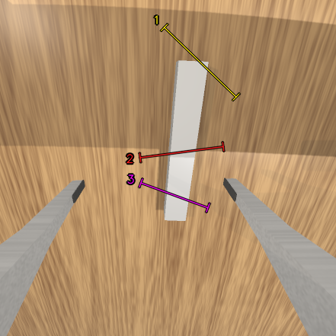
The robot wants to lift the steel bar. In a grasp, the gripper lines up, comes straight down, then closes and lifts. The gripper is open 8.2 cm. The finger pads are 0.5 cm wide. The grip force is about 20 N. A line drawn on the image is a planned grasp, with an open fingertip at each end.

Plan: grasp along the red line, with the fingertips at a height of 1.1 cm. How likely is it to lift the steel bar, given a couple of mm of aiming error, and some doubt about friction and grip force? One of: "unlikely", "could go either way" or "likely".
likely
